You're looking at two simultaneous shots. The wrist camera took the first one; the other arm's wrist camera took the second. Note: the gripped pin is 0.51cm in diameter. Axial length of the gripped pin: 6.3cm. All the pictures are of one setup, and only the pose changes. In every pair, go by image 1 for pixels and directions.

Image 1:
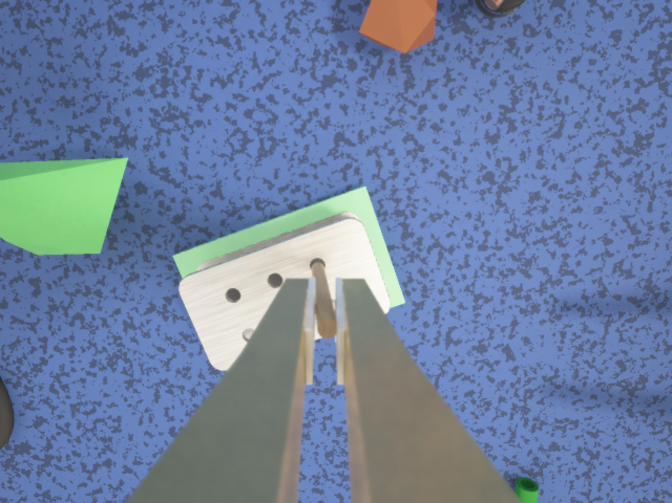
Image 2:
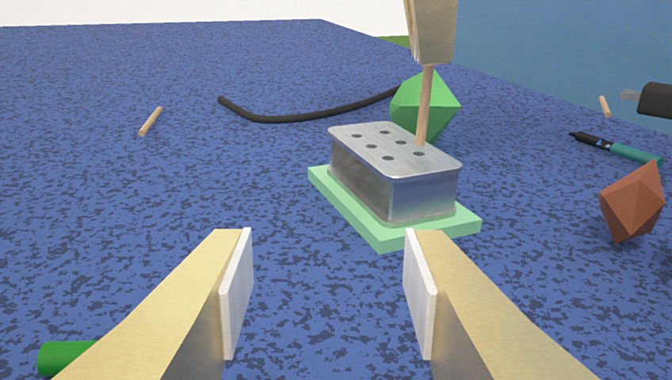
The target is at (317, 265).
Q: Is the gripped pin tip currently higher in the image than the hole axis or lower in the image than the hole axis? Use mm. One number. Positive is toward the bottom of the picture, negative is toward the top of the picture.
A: 0.0
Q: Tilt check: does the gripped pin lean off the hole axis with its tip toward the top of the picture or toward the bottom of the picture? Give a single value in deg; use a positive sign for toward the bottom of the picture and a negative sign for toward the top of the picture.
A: 0.1
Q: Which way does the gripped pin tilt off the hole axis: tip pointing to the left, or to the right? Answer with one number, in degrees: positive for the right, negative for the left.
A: -3.0

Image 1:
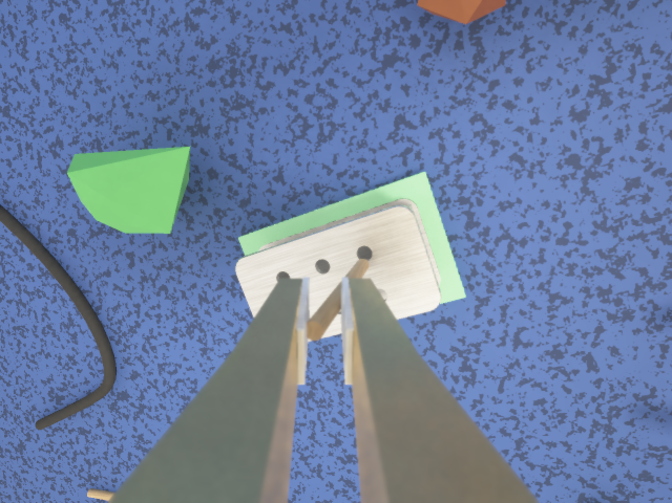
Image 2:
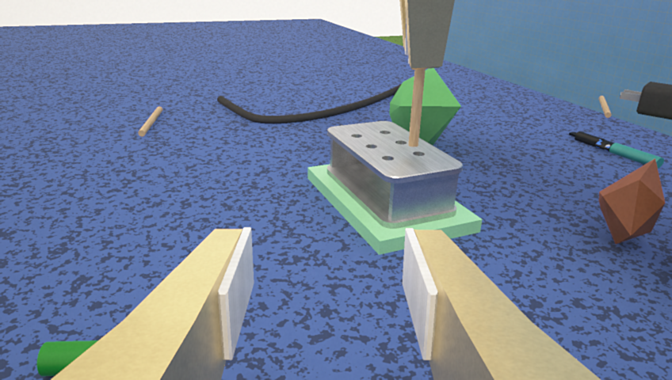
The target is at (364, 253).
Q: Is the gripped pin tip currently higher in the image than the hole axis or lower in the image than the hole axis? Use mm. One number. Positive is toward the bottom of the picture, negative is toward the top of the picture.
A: 3.4
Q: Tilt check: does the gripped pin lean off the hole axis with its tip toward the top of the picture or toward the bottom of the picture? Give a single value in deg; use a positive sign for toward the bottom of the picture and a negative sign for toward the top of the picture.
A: 0.1
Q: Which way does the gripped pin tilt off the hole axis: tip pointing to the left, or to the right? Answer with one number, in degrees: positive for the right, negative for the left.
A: 1.5

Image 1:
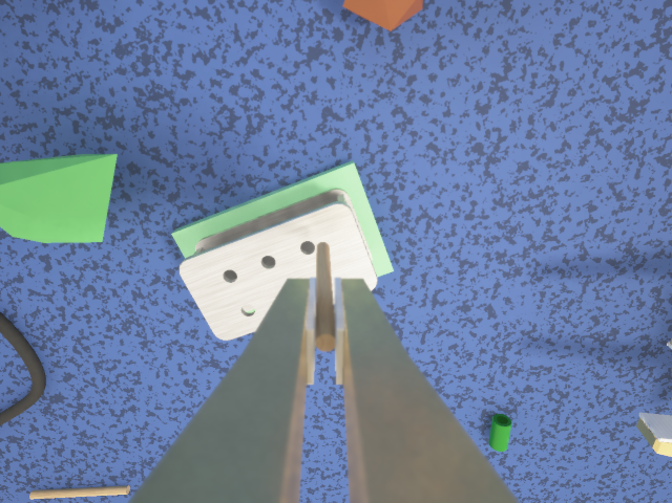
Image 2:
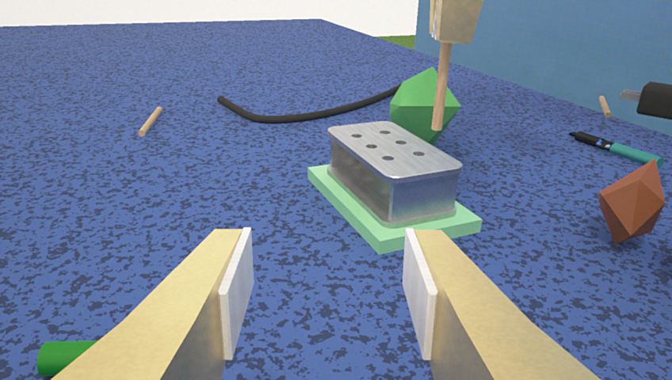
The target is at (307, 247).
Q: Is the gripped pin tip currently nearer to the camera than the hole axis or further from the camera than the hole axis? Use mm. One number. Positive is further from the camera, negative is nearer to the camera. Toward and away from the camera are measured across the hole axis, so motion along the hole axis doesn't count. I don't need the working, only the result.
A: -6.6
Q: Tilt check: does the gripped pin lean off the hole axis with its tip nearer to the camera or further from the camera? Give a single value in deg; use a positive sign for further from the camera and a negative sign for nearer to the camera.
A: 0.0
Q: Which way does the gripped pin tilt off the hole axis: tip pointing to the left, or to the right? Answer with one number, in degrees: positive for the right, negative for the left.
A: -1.1

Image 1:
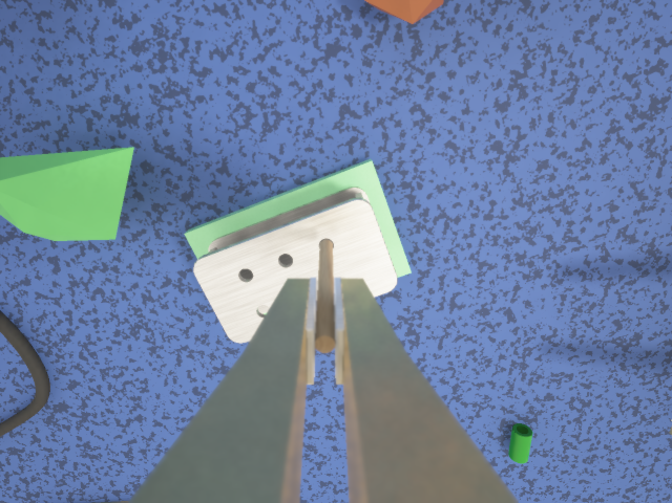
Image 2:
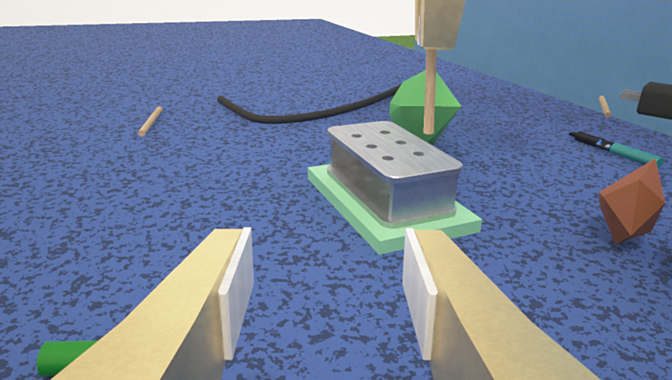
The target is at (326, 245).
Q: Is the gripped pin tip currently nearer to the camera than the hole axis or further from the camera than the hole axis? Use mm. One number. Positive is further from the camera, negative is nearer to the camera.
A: -4.0
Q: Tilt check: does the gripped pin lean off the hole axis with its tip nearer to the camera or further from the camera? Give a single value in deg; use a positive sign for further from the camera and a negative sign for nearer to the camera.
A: -3.7
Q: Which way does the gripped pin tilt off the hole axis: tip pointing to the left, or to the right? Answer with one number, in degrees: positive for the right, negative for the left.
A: 0.3

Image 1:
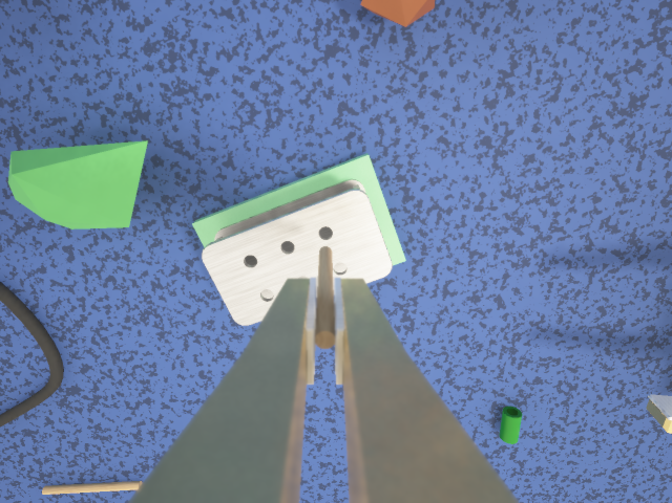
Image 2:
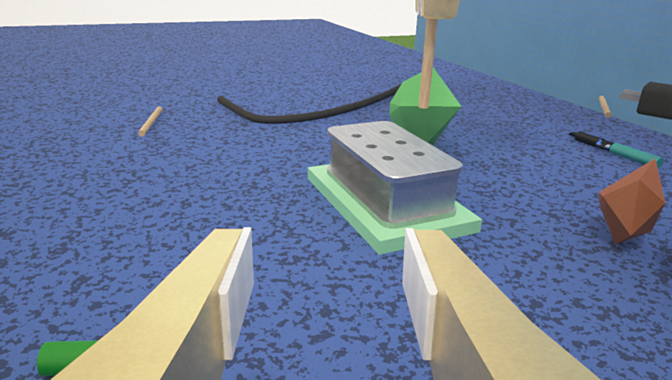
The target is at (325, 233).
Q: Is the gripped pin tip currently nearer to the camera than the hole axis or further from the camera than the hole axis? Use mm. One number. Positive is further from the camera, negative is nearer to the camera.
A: 0.0
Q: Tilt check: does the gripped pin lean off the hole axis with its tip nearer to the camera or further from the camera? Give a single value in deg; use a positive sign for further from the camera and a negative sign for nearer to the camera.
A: 0.0
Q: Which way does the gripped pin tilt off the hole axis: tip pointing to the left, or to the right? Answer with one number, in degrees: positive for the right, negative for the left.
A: 0.0

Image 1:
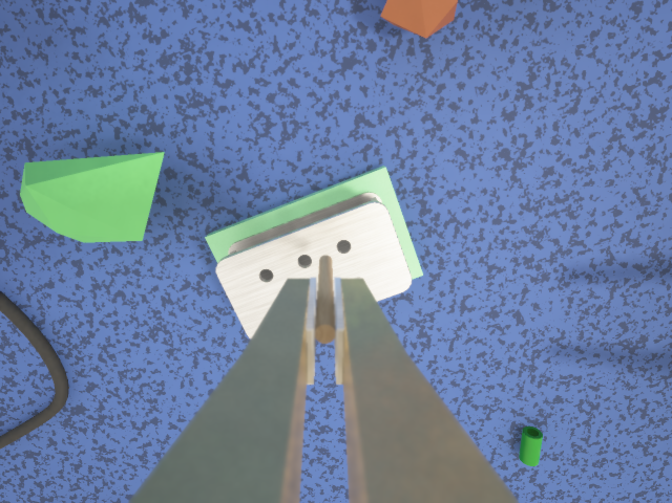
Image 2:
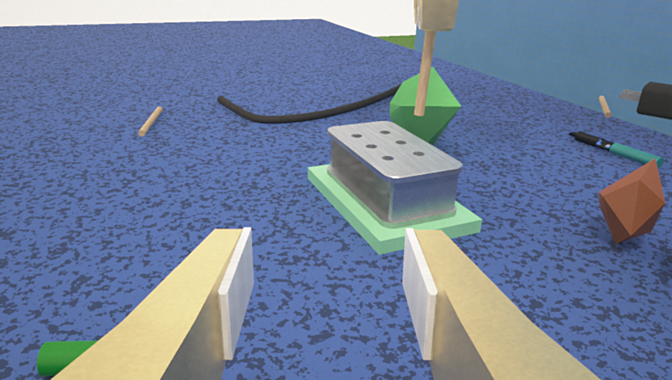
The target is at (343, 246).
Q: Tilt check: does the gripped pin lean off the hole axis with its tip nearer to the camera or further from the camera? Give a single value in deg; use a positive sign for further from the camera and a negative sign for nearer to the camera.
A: 2.5
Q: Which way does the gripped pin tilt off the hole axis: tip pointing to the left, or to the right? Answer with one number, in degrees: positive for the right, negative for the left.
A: -0.1
